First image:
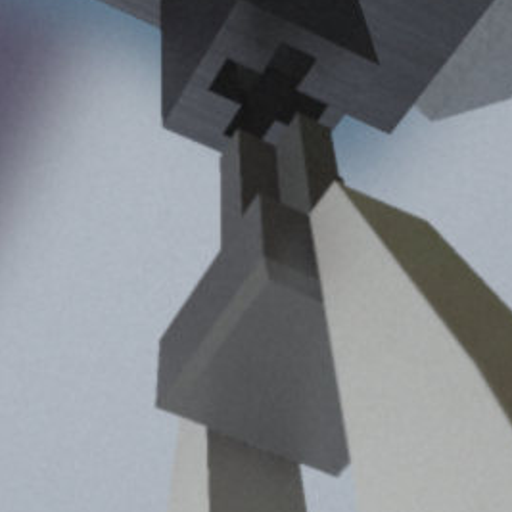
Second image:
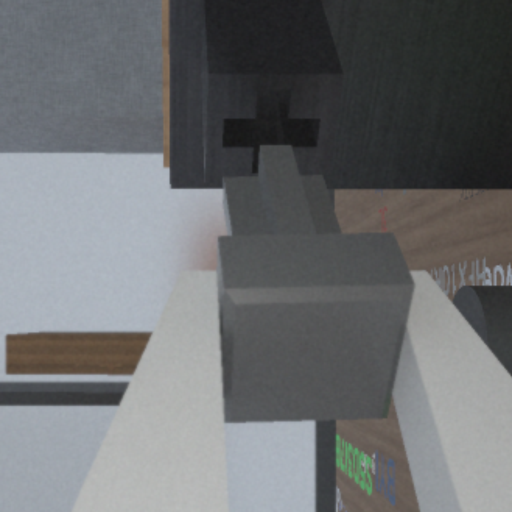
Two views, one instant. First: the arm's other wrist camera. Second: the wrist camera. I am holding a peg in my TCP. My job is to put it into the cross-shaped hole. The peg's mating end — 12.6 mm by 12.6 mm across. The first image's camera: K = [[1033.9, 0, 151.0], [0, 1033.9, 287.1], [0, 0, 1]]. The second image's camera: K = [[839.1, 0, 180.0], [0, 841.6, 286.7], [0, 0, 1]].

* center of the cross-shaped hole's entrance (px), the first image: [268, 97]
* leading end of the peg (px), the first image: [281, 167]
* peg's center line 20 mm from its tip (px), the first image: [294, 285]
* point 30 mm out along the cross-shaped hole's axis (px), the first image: [296, 272]
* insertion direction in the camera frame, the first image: [0.00, -0.66, 0.75]
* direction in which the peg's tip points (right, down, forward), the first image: [0.05, -0.62, 0.79]
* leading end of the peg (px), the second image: [272, 189]
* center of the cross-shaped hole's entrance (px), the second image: [270, 133]
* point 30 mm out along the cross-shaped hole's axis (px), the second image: [292, 275]
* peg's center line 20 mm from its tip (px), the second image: [294, 284]
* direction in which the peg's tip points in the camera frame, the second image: [-0.03, -0.61, 0.79]
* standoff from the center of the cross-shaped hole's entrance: 12.2 mm
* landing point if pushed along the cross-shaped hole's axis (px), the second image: [265, 138]
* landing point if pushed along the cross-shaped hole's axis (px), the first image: [271, 105]
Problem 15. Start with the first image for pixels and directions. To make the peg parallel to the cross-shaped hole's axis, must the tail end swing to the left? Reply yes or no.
no
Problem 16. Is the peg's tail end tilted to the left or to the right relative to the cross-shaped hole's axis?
left
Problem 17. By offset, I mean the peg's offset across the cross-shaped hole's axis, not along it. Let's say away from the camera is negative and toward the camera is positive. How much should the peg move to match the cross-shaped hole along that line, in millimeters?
+1.1 mm
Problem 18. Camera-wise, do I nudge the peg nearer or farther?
nearer
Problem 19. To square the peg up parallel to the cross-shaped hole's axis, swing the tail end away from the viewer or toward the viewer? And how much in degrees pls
away, 4°
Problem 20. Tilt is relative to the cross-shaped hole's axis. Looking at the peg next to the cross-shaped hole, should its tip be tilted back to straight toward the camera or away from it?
Its tip should be tilted back toward the camera.
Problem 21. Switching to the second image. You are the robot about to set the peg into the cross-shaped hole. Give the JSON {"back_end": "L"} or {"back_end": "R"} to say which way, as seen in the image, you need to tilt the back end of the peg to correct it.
{"back_end": "L"}
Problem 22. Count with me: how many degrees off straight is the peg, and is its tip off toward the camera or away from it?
3 degrees, away from the camera.
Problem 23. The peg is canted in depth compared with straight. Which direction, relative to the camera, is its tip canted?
Away from the camera
